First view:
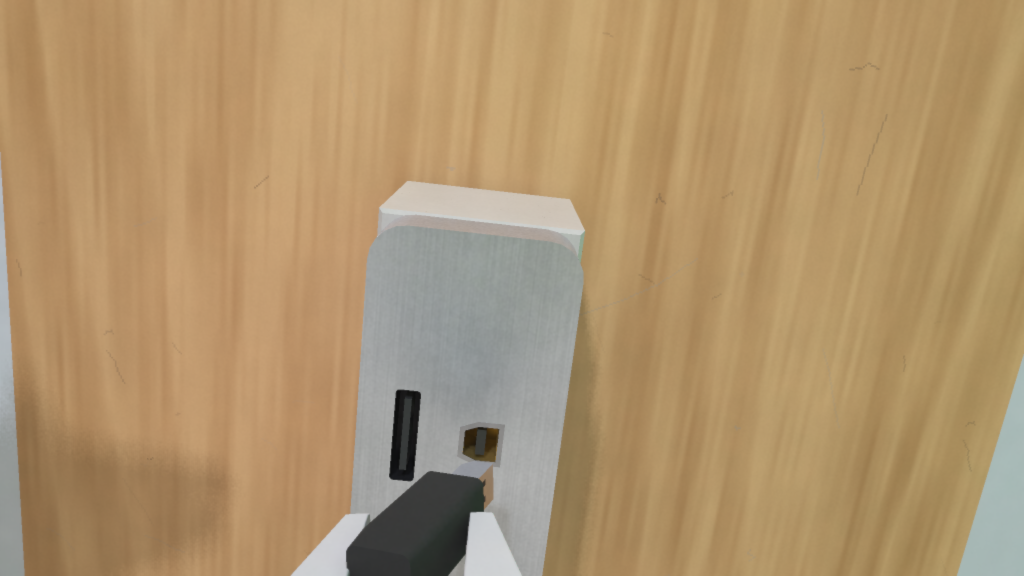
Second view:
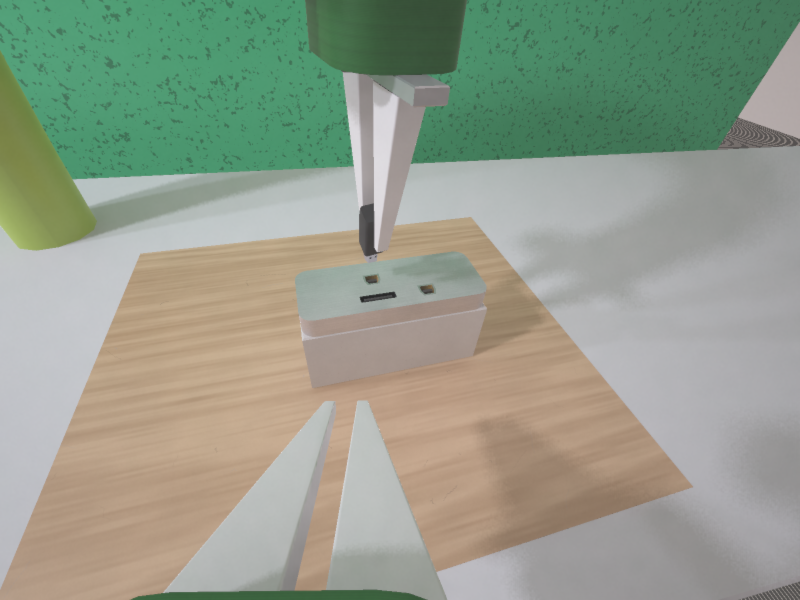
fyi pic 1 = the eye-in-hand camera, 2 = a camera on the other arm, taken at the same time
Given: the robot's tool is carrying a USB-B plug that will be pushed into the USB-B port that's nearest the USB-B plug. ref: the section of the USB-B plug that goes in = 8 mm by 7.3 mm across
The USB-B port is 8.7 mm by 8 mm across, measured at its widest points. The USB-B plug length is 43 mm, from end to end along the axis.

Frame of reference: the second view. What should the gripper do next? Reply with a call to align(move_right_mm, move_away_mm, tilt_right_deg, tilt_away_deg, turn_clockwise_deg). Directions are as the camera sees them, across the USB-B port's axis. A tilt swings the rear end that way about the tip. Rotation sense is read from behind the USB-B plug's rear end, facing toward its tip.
align(0.8, 0.1, -2, 20, 7)
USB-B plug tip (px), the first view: (477, 478)
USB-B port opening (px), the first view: (480, 443)
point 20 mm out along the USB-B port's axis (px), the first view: (476, 486)
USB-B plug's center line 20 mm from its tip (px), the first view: (438, 519)
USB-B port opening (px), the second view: (372, 279)
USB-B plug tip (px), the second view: (370, 257)
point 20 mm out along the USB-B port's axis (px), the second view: (372, 255)
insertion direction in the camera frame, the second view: [-0.03, 0.73, 0.68]
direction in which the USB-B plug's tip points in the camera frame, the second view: [-0.08, 0.45, 0.89]
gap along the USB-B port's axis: 18.0 mm
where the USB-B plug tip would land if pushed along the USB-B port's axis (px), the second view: (370, 279)
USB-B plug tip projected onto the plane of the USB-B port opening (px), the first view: (481, 440)
